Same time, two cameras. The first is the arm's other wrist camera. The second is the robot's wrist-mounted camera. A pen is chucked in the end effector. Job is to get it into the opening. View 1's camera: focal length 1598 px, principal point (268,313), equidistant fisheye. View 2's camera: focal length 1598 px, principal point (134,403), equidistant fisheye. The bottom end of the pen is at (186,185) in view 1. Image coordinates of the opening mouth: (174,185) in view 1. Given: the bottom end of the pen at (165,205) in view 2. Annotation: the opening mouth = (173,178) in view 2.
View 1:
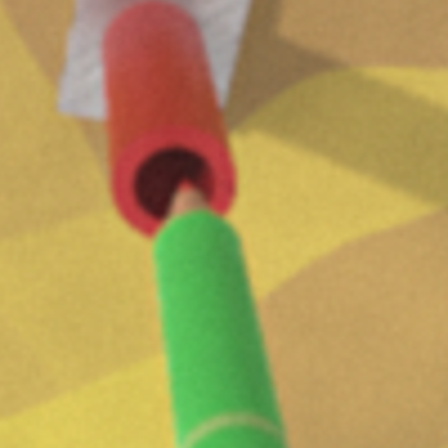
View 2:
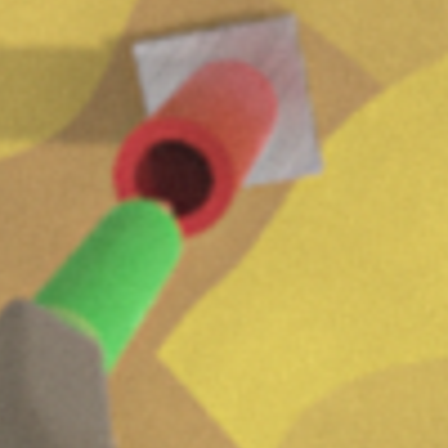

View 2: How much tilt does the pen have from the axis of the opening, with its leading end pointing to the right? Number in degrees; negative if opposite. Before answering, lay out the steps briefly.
Leading end at (165,205)
30 mm back along its center line: (119,267)
If it were straight, that would be at (119,267)
The difference has a component of 0.0 px to the left
At about 8.66 px/mm, that's 0.0 / 8.66 = 0.0 mm
Its rear end leans asin(0.0 / 30) = 0° that way
Answer: 0
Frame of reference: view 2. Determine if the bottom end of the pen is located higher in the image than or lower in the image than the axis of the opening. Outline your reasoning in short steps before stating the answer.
Leading end at (165,205), opening at (173,178)
Gap along the axis ≈ 5.1 mm
Pushed straight in, it lands at (172,196)
Its miss has a component of 17.9 px toward the bottom of the picture
Scale that way ≈ 7.26 px/mm
Offset = 17.9 / 7.26 = 2.5 mm
Answer: lower
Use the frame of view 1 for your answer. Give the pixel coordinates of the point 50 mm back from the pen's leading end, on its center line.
(222,391)
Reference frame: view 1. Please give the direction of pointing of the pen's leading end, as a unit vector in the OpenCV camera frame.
[-0.12, -0.48, 0.87]
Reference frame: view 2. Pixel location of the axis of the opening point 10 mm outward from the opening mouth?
(160,195)
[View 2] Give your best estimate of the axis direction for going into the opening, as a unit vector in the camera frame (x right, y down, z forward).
[0.19, -0.35, 0.92]
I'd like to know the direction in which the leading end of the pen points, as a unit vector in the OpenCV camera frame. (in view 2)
[0.19, -0.35, 0.92]
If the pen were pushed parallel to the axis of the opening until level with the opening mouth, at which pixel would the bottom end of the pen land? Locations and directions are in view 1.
(183,169)
